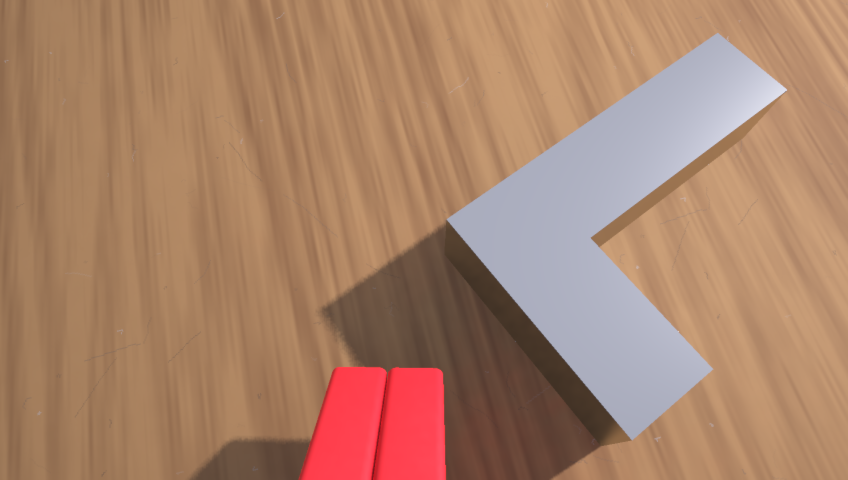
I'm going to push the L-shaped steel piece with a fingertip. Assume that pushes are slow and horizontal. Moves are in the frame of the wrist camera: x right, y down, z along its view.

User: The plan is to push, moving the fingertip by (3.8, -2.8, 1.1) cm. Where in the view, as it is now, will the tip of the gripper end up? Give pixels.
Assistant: (540, 283)

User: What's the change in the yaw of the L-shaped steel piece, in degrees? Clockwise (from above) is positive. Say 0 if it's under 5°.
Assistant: 0
